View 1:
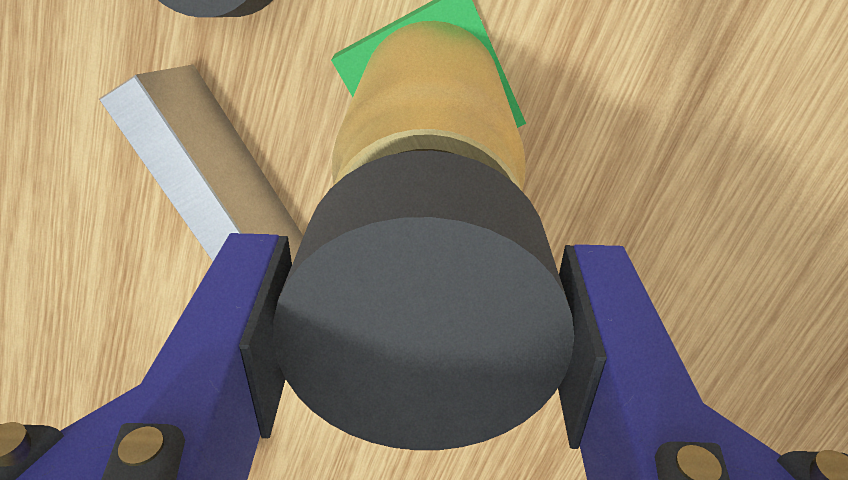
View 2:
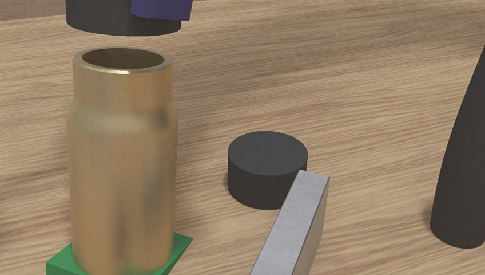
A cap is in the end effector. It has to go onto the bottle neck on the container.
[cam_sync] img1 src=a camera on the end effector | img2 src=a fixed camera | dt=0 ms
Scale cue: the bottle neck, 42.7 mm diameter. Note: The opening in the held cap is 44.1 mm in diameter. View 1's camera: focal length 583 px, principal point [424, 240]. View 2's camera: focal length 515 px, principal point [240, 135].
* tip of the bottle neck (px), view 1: [426, 225]
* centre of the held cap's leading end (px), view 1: [425, 264]
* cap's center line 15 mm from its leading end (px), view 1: [424, 311]
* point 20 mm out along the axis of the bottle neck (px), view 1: [424, 277]
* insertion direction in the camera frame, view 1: [0.02, -0.51, 0.86]
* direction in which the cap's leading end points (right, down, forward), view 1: [0.02, -0.51, 0.86]
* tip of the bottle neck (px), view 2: [123, 57]
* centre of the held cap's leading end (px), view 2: [125, 24]
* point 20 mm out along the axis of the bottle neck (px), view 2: [123, 11]
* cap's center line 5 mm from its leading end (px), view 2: [125, 12]
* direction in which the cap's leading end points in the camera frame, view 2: [-0.09, 0.92, 0.38]
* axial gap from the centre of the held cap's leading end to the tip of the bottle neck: 14 mm
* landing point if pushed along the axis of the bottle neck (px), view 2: [125, 57]
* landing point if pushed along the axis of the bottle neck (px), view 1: [426, 227]
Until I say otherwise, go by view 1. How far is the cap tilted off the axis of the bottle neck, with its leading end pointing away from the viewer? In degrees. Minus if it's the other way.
0
